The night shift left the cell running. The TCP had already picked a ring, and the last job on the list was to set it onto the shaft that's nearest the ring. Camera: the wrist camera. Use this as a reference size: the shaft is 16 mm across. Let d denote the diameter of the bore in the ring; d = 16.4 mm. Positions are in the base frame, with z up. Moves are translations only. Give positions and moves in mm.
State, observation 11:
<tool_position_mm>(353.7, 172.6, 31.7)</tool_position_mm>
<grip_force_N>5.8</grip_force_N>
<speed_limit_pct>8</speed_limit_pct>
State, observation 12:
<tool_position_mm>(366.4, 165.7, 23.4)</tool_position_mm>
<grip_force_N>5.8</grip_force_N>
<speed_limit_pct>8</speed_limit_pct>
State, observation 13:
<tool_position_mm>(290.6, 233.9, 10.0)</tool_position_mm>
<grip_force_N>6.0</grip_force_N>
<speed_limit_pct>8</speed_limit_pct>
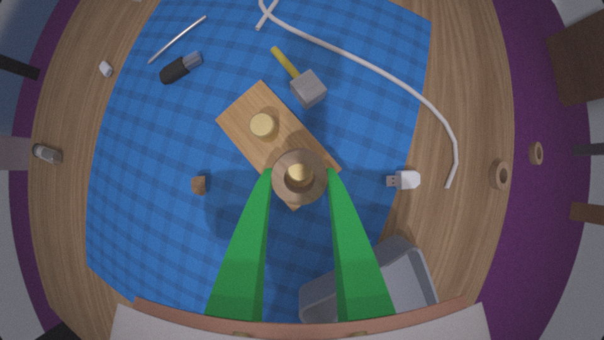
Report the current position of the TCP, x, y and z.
(290.6, 233.9, 10.0)
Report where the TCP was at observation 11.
(353.7, 172.6, 31.7)
